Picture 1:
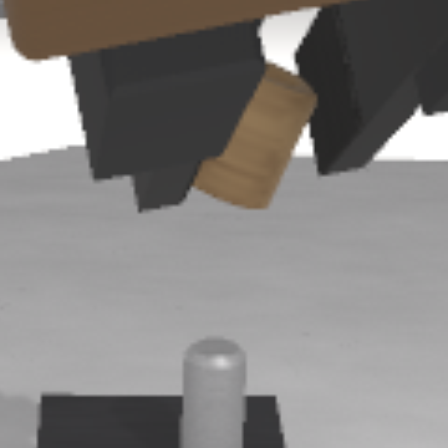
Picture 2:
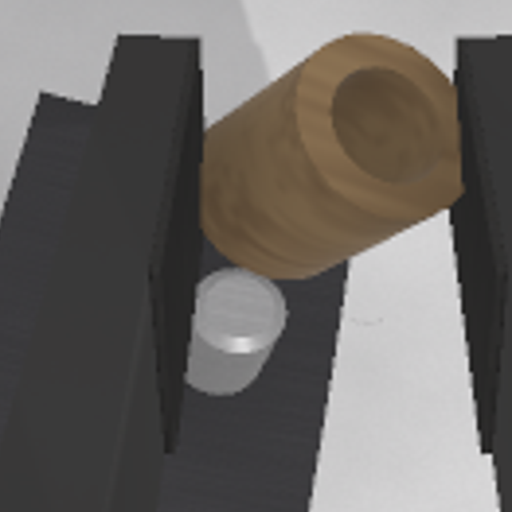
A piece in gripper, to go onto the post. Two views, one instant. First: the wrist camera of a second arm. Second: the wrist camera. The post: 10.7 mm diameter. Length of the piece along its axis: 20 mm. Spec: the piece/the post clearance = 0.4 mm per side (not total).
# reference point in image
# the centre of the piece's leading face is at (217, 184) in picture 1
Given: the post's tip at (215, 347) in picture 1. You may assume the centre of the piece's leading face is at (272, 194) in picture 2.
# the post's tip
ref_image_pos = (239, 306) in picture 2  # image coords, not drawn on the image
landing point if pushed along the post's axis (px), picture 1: (211, 338)
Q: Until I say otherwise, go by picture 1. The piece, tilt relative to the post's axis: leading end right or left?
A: left
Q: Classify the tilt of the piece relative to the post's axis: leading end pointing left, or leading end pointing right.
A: left
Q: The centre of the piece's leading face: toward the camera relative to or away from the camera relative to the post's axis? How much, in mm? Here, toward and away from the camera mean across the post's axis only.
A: 3.7 mm away
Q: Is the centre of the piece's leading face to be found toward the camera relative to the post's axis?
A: no
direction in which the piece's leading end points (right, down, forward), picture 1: [-0.37, 0.84, 0.39]
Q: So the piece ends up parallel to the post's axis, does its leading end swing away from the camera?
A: yes
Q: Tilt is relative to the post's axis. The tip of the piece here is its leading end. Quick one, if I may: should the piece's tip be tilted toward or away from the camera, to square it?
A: Away
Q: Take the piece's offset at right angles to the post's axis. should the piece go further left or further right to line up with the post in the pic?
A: further right
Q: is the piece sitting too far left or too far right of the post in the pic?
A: too far left
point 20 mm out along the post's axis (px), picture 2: (262, 253)
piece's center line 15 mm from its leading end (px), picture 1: (255, 100)
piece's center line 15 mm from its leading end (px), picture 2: (356, 144)
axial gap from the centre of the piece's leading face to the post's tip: 27.6 mm
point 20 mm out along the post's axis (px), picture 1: (220, 236)
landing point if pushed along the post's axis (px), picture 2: (240, 277)
